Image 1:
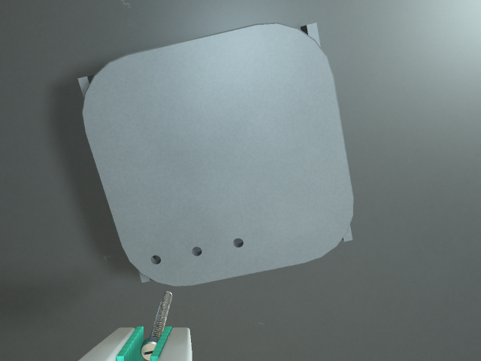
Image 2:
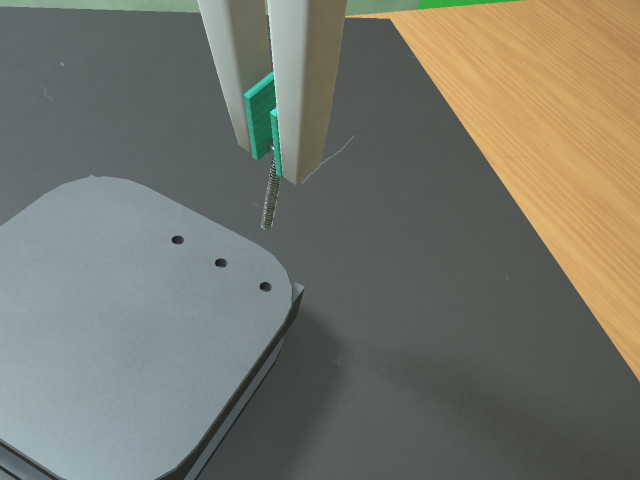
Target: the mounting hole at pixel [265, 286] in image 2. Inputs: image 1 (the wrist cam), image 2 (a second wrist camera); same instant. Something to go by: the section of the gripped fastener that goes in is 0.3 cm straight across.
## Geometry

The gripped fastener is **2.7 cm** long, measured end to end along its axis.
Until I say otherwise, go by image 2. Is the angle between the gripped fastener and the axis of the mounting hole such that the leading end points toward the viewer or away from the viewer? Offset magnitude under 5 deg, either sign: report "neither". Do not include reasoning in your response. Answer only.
neither
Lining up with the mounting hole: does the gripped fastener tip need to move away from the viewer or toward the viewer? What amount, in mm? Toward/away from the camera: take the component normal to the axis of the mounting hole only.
7 mm toward
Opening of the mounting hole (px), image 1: (155, 259)
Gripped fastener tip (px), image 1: (167, 295)
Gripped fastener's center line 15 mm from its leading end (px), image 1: (159, 323)
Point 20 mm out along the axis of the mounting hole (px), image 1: (144, 290)
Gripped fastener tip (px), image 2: (266, 226)
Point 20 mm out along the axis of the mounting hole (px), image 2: (275, 236)
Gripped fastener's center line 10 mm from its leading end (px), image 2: (271, 197)
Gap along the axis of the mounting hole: 16 mm
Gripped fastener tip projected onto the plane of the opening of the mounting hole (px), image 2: (259, 266)
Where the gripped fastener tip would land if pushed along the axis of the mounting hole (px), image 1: (174, 270)
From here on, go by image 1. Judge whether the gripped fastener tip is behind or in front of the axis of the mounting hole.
Behind
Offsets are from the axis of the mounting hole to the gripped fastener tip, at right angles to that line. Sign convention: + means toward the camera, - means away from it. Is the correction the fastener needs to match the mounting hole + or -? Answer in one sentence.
The correction is +.
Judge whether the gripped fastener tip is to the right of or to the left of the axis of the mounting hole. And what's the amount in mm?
7 mm right
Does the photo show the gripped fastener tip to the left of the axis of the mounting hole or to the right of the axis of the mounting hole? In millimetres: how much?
7 mm right
